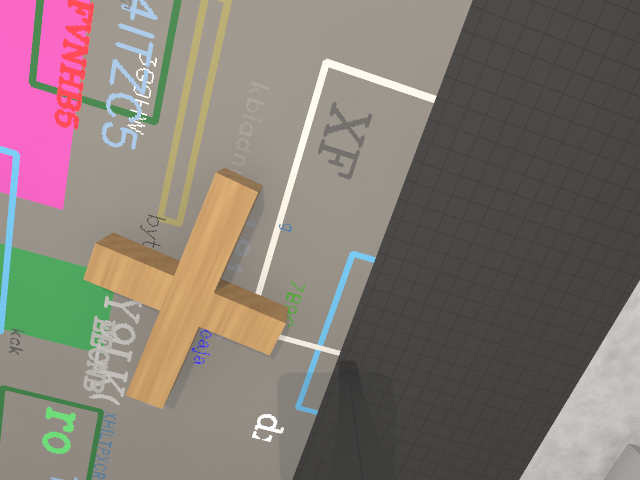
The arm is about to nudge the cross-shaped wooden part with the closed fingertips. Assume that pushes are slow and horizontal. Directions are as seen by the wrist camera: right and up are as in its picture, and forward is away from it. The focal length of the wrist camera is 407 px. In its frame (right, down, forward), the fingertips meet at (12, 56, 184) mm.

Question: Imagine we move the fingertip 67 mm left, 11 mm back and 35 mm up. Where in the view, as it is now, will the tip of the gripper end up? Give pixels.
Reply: (190, 291)

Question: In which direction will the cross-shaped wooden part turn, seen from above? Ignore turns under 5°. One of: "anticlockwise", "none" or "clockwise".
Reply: none

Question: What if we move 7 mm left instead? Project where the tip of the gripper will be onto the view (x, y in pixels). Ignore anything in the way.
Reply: (331, 365)
